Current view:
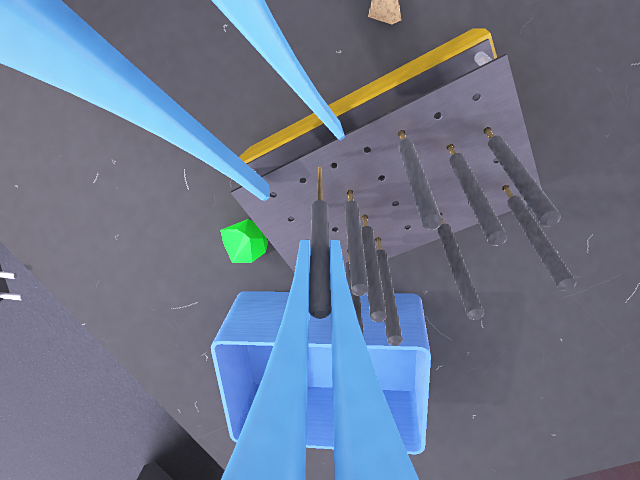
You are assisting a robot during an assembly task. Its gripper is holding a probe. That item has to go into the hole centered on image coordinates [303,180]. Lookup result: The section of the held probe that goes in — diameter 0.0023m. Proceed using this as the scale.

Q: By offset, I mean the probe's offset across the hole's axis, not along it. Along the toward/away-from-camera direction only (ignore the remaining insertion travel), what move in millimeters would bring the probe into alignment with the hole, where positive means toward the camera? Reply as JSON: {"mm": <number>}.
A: {"mm": -12}

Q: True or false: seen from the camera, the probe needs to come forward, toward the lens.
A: False

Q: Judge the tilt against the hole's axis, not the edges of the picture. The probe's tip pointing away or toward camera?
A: away

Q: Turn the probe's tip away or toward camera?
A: toward

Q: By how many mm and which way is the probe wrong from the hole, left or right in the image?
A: 8 mm right

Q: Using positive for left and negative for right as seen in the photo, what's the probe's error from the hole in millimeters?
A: -8 mm
